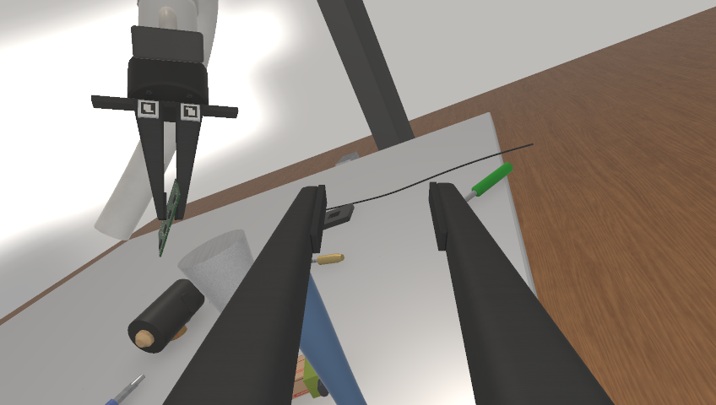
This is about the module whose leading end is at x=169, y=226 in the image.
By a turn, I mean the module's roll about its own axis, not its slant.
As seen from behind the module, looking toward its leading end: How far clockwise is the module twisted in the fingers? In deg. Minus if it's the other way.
-15
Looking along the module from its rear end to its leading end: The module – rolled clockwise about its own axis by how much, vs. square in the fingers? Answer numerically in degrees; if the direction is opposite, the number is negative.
-15
